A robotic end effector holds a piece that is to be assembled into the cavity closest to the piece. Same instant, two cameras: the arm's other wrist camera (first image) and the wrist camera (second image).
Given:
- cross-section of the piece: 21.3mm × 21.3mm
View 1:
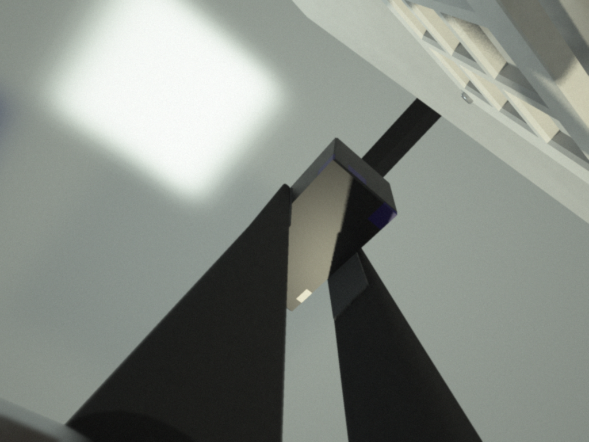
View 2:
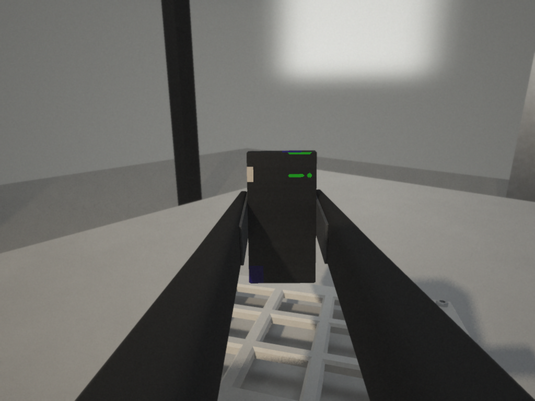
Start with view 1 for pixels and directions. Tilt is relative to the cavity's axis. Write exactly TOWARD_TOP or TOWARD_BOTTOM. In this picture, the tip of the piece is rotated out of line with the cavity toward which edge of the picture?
TOWARD_TOP

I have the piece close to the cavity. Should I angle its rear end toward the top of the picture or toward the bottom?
Top

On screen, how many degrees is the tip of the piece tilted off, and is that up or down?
2°, up

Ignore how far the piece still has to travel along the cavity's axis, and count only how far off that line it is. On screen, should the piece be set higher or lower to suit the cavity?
lower

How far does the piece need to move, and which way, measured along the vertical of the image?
1.2 mm toward the bottom

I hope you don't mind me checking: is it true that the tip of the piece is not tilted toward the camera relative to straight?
No

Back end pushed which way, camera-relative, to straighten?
Toward the camera.
